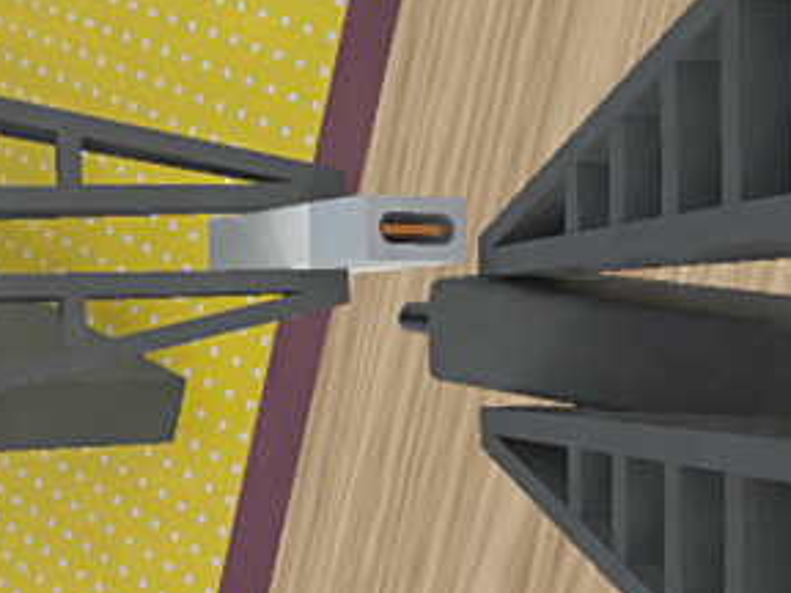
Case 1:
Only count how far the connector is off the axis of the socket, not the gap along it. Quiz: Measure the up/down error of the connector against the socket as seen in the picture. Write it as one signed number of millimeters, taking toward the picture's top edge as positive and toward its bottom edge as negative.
-7.4 mm
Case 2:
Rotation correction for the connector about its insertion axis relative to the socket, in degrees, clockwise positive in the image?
+4
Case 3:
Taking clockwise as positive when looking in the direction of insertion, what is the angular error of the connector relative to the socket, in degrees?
-4°
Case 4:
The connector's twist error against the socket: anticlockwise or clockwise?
The twist error is anticlockwise.
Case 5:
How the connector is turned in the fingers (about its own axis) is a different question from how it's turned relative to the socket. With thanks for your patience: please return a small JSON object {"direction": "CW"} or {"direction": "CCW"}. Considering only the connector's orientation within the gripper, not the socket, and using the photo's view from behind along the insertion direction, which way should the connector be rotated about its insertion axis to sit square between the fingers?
{"direction": "CW"}
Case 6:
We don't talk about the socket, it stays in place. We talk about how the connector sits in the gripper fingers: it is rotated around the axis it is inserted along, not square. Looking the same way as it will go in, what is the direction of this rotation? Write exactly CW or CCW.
CCW
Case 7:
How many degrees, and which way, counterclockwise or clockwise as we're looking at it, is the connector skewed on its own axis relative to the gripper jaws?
4 degrees counterclockwise
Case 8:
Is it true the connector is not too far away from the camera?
Yes
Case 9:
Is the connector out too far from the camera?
No
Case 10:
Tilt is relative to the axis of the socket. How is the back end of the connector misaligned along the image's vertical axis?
Tilted down
